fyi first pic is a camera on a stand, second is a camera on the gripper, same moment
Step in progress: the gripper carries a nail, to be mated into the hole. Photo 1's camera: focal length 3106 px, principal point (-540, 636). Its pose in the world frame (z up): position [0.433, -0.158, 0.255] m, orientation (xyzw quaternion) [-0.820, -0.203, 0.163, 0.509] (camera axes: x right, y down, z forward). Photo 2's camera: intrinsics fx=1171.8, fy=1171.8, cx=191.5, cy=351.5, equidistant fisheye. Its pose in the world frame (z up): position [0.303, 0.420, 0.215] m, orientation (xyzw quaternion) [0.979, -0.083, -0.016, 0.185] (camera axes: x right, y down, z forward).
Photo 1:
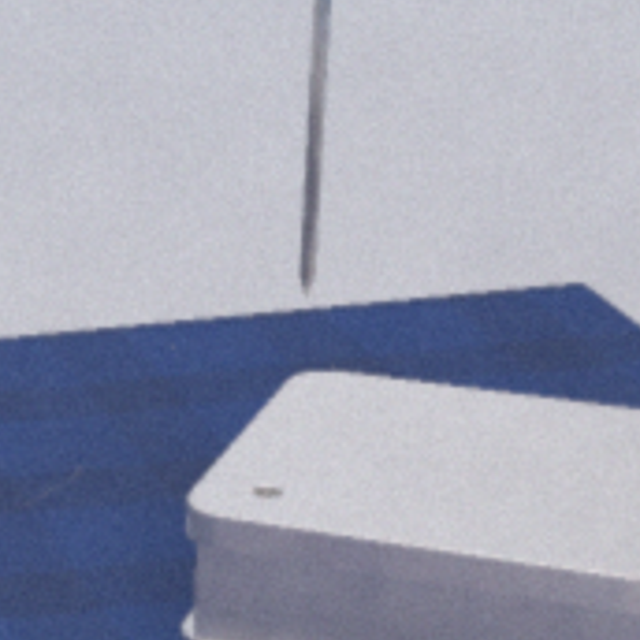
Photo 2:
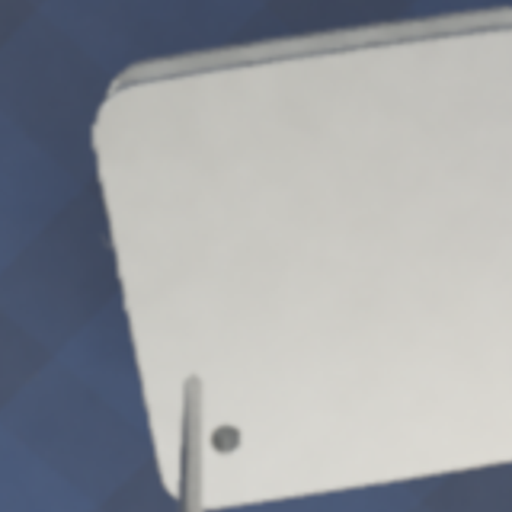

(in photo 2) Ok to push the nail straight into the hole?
Not yet. Move the nail 4.6 mm to the right and 23.4 mm further from the camera. Then push it straight in.
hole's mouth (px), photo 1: (266, 491)
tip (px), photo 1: (306, 298)
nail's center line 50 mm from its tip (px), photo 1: (321, 15)
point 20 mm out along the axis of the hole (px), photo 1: (272, 382)
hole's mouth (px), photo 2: (226, 440)
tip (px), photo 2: (193, 374)
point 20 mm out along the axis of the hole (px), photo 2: (229, 497)
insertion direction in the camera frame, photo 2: [0.00, -0.36, 0.93]
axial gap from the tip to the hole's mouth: 27.1 mm
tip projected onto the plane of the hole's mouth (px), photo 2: (193, 309)
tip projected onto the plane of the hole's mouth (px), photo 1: (297, 441)
